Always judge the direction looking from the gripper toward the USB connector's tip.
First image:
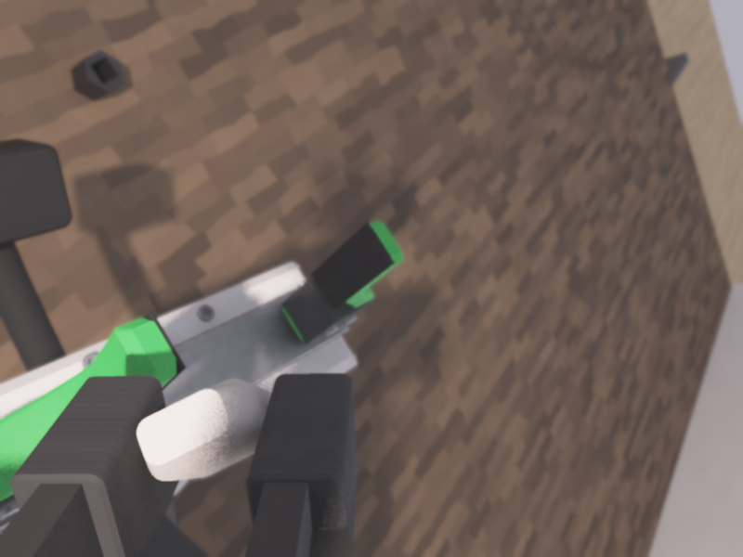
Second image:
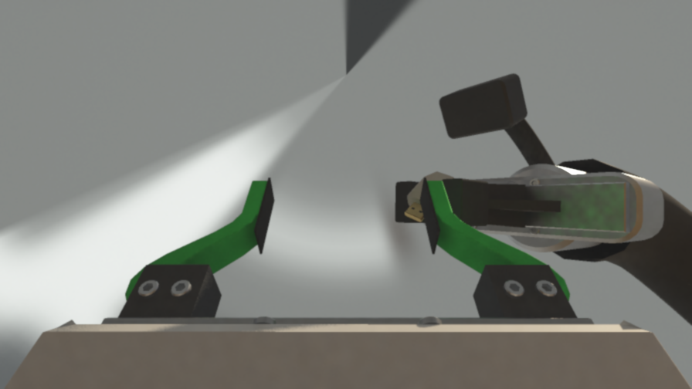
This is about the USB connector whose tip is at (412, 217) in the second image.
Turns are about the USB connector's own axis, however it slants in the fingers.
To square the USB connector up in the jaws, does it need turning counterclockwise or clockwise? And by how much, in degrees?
Clockwise, 25 degrees

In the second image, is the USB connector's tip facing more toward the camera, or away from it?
Toward
